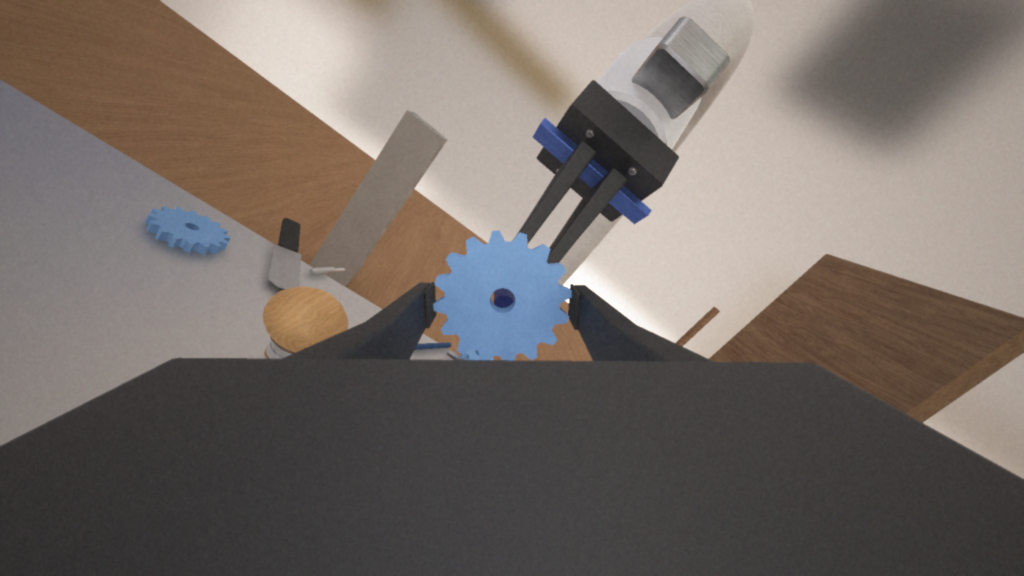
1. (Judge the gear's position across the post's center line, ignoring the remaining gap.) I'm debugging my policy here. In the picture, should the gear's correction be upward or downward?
Downward
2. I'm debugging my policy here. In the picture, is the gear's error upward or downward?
Upward
